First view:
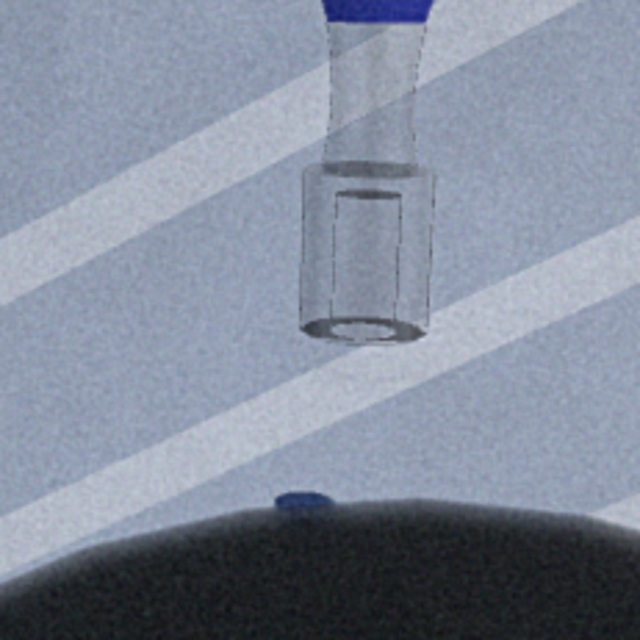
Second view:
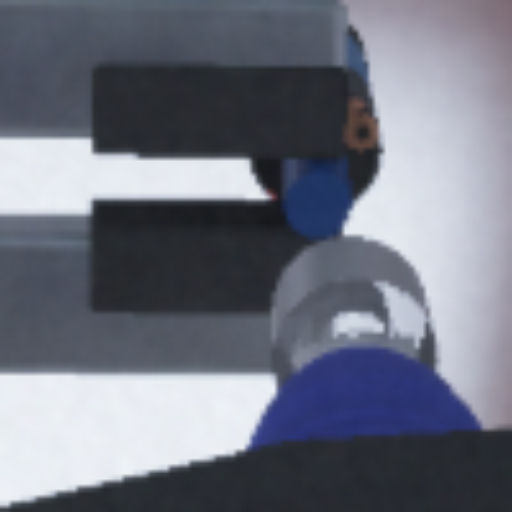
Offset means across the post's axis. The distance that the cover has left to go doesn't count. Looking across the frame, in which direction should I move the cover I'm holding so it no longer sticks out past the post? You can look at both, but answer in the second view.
To the left.

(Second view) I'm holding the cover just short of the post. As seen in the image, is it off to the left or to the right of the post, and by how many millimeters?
To the right, 2 mm

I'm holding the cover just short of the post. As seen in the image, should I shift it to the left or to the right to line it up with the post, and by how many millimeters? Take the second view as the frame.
To the left, 2 mm

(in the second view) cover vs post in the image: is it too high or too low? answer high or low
low

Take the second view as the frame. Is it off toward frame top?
No

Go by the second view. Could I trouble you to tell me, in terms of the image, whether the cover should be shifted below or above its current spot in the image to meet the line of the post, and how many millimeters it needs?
Above, 5 mm
